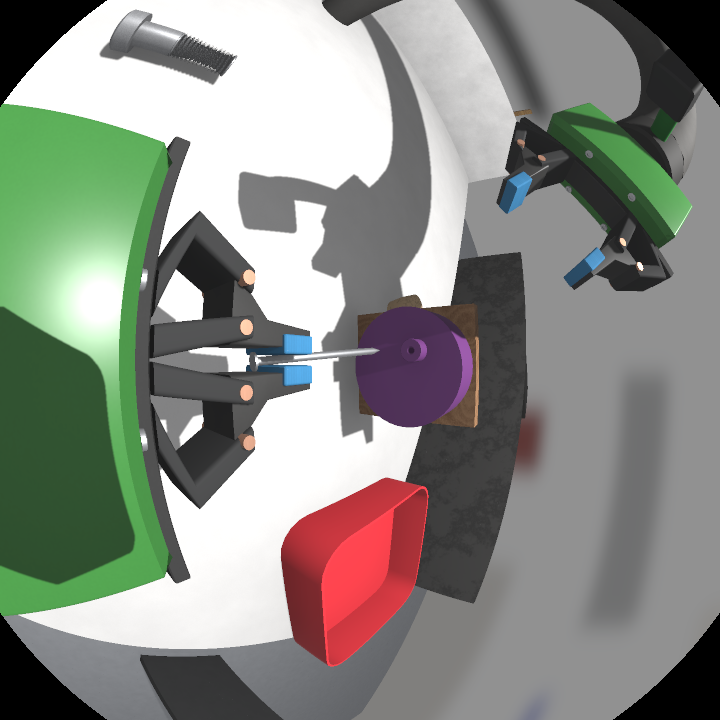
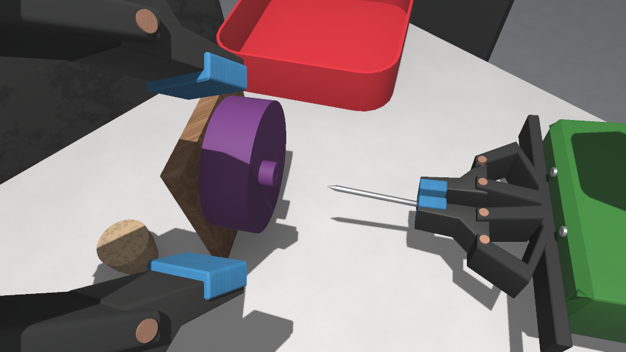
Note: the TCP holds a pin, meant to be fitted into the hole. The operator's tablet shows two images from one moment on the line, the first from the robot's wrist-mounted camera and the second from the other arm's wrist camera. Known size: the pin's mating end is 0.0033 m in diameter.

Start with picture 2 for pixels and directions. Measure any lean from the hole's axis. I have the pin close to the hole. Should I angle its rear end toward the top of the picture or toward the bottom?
Top
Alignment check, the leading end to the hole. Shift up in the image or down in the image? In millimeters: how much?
Up, 2.2 mm
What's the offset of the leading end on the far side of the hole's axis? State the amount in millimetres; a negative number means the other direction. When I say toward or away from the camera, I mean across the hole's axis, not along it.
3.0
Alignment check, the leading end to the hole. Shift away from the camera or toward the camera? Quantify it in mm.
Toward, 3.0 mm
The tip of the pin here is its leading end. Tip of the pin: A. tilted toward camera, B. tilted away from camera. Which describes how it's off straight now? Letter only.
A
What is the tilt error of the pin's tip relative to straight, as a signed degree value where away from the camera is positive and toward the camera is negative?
-10°
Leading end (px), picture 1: (379, 350)
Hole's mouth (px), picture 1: (410, 350)
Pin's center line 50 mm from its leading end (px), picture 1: (293, 358)
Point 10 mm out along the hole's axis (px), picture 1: (402, 350)
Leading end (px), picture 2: (327, 186)
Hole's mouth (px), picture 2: (276, 175)
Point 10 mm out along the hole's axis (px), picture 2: (293, 177)
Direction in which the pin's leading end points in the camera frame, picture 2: [-0.98, -0.19, -0.04]
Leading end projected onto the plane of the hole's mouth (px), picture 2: (276, 178)
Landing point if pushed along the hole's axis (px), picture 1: (405, 350)
